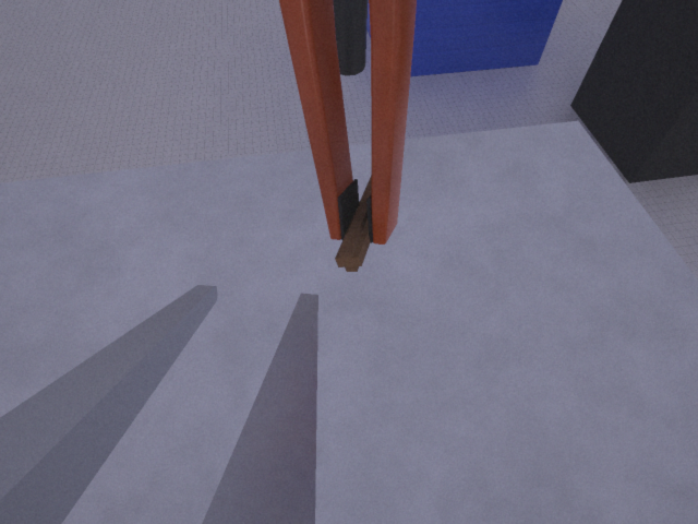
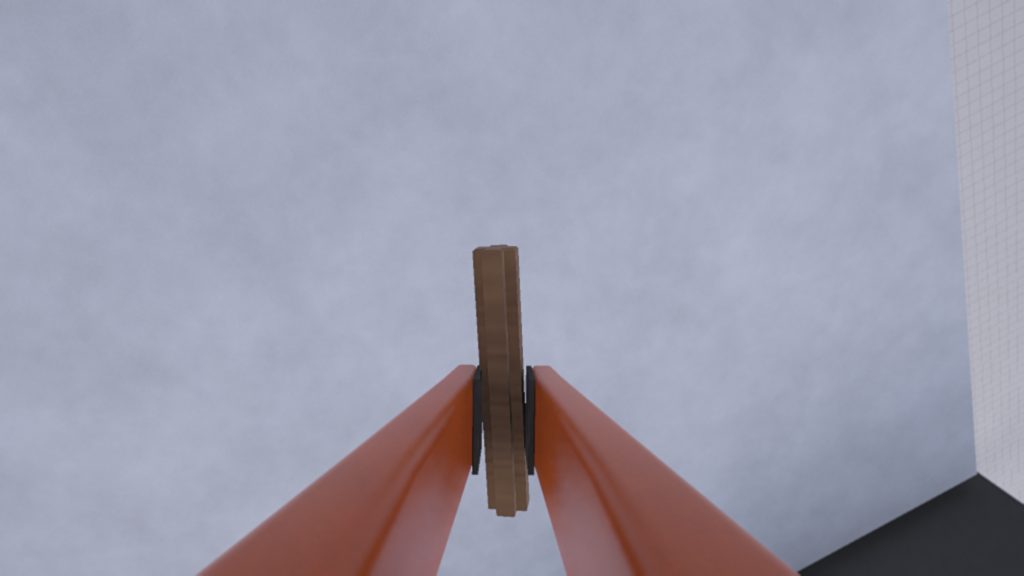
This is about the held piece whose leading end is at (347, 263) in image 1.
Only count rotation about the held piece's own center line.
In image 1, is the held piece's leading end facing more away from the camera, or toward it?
Toward
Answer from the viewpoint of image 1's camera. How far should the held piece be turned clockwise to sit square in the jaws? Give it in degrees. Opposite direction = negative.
10
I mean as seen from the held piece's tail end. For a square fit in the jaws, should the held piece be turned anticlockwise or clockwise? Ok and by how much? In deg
10° anticlockwise
